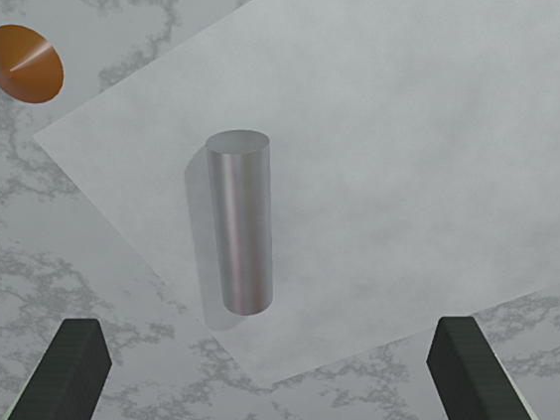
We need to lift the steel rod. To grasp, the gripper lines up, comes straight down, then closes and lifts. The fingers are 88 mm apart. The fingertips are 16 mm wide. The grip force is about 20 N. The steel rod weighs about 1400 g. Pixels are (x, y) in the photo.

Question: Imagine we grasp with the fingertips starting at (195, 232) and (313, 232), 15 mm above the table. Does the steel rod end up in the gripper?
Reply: Yes.
